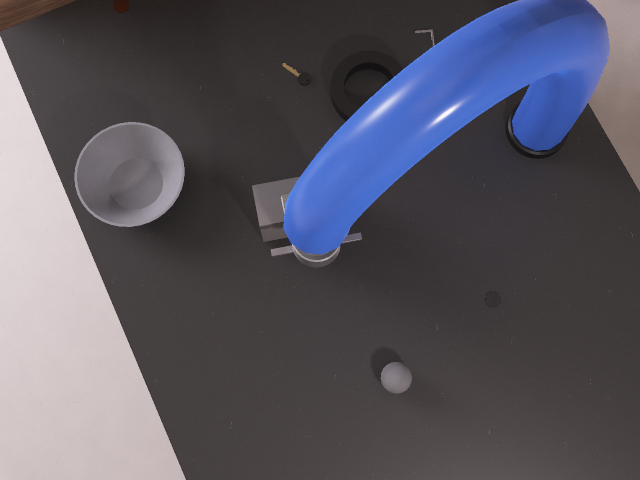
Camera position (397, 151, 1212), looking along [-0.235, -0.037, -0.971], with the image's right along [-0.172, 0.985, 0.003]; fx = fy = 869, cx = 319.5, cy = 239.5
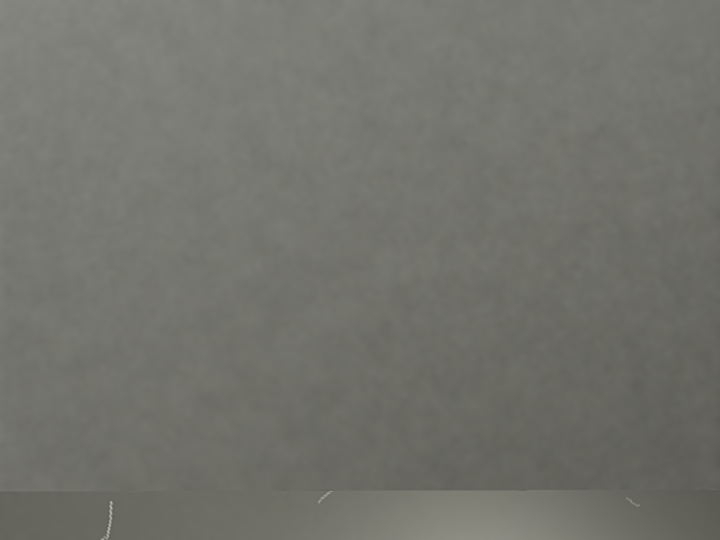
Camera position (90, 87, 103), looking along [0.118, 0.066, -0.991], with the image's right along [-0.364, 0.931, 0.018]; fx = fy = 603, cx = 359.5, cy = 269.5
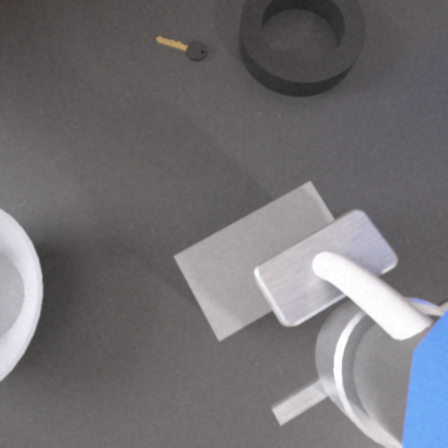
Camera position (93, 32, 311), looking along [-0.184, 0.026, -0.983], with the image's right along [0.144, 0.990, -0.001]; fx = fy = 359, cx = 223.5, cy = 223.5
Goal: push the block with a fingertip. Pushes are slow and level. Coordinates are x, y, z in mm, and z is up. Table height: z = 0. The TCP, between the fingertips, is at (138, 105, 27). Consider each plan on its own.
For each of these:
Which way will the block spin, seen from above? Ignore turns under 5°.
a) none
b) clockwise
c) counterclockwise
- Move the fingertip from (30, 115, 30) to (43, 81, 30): c
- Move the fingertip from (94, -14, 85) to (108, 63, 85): c
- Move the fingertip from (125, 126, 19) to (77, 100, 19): c
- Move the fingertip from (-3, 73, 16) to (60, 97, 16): b
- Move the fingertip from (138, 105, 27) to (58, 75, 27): c
